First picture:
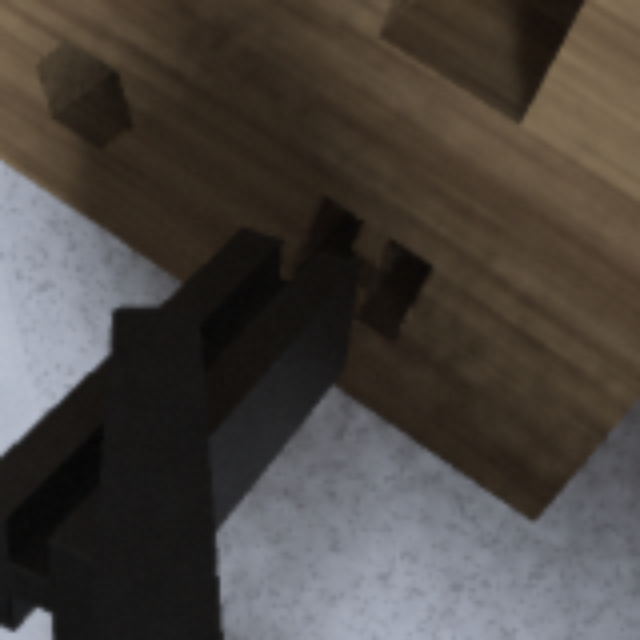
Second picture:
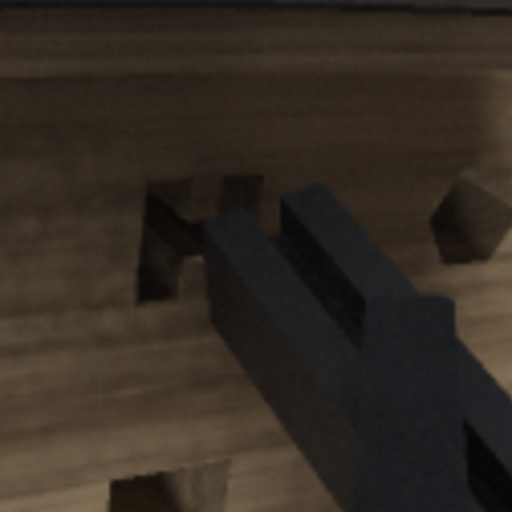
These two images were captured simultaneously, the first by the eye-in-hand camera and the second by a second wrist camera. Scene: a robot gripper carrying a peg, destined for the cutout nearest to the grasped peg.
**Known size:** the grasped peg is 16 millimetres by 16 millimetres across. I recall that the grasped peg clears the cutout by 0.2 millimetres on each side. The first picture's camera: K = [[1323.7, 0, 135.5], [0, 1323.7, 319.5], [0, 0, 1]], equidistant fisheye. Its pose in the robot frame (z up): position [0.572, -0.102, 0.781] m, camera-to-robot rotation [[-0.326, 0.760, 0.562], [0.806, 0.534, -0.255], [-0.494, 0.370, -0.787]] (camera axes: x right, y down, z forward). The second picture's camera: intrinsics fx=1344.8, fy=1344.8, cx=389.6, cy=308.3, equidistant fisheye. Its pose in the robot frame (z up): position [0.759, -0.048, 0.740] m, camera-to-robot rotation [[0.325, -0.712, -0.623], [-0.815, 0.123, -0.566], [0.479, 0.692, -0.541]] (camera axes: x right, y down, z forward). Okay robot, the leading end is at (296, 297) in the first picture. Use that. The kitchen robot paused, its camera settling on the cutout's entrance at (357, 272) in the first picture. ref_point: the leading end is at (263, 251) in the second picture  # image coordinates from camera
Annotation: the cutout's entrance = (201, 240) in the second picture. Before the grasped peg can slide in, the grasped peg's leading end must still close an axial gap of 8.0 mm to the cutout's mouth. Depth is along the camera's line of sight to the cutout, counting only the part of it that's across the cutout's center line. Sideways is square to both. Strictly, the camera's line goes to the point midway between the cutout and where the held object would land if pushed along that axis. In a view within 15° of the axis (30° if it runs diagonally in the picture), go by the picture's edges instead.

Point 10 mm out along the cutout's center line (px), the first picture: (319, 317)
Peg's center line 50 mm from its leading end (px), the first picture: (82, 531)
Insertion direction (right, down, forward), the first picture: [0.58, -0.58, 0.57]
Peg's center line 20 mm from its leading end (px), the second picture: (341, 351)
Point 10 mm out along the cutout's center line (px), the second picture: (239, 273)
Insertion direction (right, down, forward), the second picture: [-0.56, -0.44, 0.70]
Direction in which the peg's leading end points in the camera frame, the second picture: [-0.50, -0.59, 0.63]
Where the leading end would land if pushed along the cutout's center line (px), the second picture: (232, 225)
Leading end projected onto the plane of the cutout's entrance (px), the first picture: (326, 262)

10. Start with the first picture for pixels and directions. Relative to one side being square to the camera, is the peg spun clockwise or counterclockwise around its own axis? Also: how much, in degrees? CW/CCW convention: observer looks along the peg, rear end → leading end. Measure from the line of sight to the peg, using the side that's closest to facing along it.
Counterclockwise, 29 degrees

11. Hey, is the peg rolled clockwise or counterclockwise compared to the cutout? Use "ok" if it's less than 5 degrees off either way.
Counterclockwise

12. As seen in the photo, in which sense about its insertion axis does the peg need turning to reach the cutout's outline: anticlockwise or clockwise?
clockwise

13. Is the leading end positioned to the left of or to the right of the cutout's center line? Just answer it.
Left

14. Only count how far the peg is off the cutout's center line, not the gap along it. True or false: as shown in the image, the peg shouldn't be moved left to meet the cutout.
True

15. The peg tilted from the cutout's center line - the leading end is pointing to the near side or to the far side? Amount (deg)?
Far side, 10 degrees

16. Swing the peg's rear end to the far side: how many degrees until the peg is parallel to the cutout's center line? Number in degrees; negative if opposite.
10

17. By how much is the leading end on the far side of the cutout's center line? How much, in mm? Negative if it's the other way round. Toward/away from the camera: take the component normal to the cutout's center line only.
2.4

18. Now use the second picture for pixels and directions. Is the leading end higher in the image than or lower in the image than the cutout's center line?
Higher
